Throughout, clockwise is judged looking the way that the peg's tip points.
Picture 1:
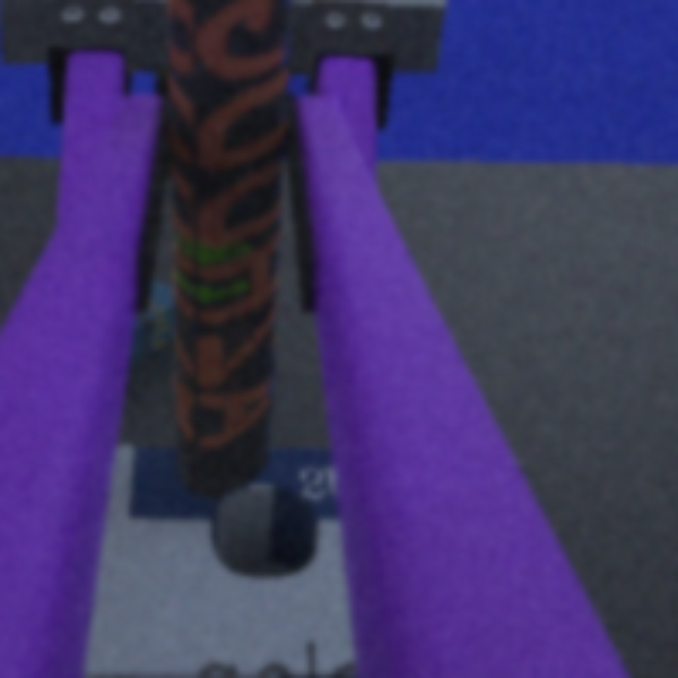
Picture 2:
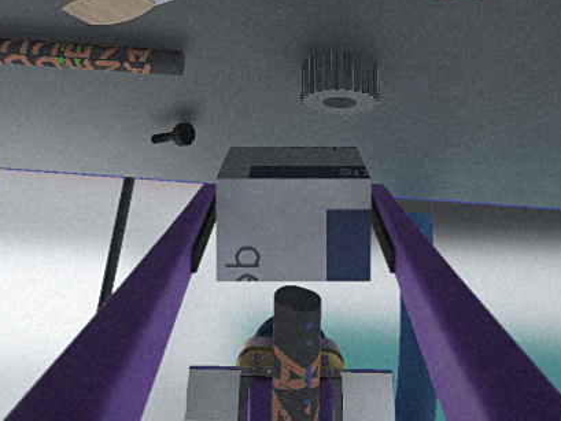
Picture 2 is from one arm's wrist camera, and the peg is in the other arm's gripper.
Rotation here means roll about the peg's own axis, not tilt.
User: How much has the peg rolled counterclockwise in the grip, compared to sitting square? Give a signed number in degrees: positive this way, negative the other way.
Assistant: 26
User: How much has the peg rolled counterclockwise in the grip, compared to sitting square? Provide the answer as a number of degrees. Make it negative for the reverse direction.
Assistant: 26
